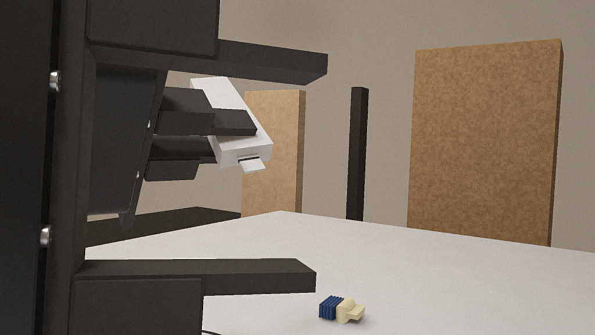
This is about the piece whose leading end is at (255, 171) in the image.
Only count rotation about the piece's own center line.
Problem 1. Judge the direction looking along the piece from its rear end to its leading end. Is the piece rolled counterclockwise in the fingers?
no
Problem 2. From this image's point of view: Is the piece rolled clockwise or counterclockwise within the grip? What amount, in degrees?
10.2° counterclockwise
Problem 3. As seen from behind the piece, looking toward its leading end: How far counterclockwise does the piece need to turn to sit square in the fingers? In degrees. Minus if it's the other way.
10.2
